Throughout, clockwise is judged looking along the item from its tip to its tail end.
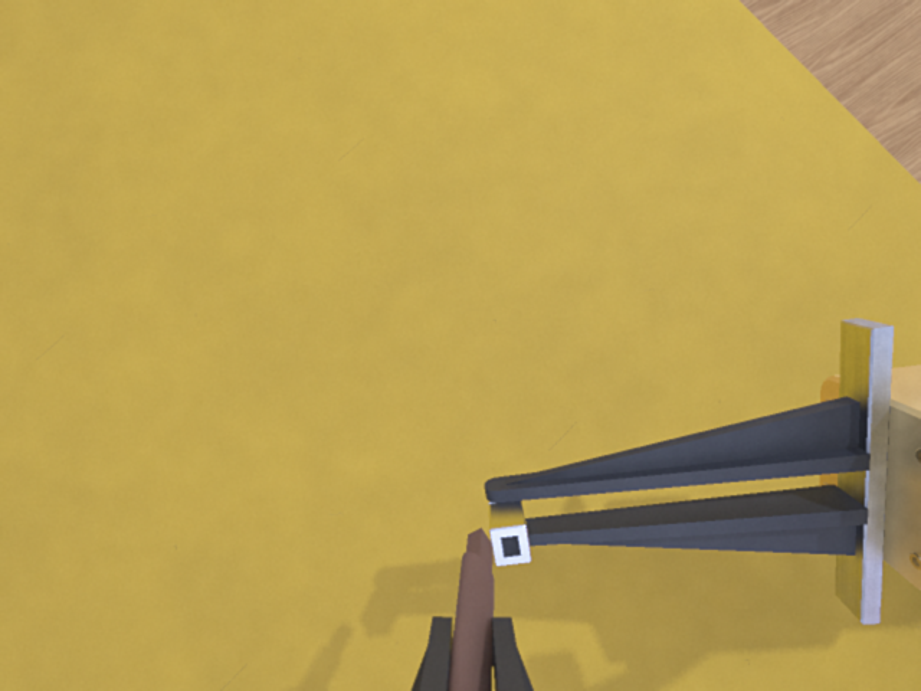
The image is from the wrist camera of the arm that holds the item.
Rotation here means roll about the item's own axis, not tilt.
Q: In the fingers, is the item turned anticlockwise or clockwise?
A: clockwise

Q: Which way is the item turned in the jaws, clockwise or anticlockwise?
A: clockwise

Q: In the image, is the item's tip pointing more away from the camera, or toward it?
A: away
